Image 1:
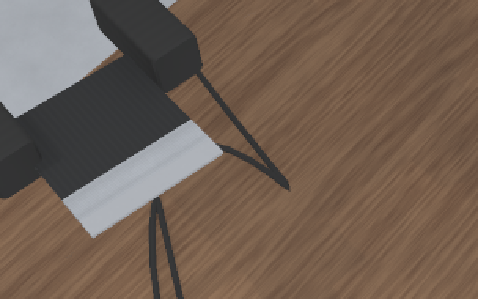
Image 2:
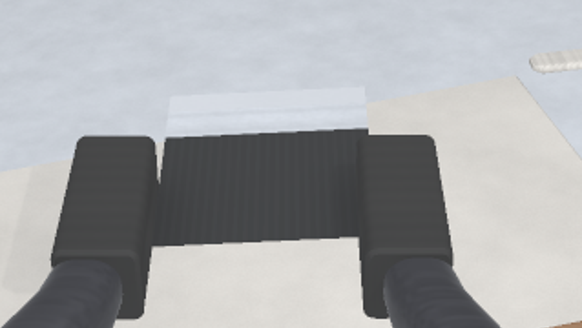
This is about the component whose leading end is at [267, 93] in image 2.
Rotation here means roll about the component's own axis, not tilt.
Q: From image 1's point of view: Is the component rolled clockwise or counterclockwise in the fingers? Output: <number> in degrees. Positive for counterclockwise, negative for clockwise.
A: -3
